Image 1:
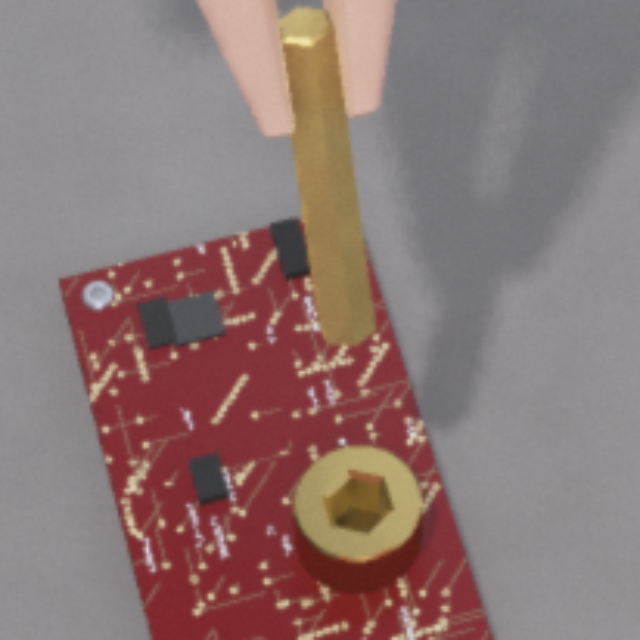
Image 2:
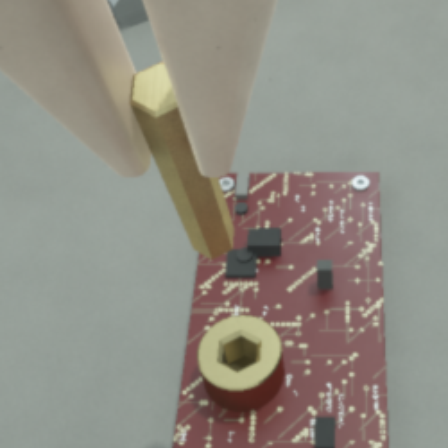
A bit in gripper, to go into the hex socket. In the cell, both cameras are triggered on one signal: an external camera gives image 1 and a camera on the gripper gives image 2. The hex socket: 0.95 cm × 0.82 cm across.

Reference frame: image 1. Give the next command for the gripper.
Tilt the bit's top 4.8° to the right and 16.0° toward the viewer, pivoting on its leading end. Shift the bit 1 mm to the right and 3 mm toward the viewer. Then guide it straight in.
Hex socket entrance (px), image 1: [357, 501]
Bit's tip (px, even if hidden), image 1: [347, 329]
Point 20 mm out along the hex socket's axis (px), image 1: [355, 438]
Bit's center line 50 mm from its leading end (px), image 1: [310, 70]
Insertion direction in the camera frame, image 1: [-0.05, 0.65, 0.75]
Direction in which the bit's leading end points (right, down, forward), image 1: [0.06, 0.83, 0.55]
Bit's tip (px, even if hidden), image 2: [214, 239]
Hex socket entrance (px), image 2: [239, 350]
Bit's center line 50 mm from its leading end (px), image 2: [169, 117]
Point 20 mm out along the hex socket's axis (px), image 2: [230, 304]
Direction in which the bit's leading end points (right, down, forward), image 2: [0.00, 0.43, 0.90]
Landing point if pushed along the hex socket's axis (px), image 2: [238, 361]
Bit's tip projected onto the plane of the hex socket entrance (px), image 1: [352, 484]
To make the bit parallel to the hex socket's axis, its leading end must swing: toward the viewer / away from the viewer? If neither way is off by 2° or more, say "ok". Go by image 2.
Toward
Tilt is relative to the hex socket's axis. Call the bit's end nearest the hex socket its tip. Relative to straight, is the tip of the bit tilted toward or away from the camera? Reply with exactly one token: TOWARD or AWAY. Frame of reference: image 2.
AWAY
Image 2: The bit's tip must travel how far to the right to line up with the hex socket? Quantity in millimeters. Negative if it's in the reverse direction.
1
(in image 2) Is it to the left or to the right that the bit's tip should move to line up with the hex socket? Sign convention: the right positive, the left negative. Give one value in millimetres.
1
